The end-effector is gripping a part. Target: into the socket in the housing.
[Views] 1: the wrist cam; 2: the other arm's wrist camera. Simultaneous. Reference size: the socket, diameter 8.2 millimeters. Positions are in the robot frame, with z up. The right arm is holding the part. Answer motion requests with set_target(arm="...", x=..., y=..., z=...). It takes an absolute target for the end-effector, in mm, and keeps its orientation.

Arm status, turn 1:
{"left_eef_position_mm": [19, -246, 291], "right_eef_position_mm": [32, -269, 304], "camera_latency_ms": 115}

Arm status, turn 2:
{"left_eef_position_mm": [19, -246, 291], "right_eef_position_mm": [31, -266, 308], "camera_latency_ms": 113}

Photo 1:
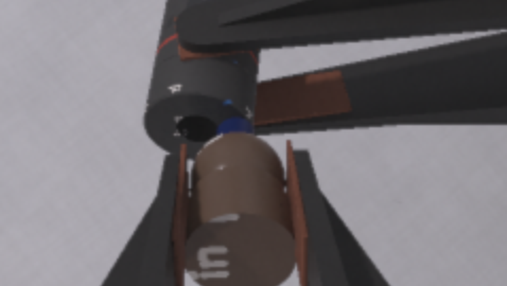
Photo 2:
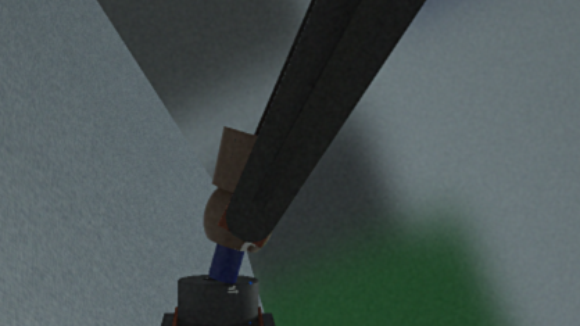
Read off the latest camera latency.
113 ms
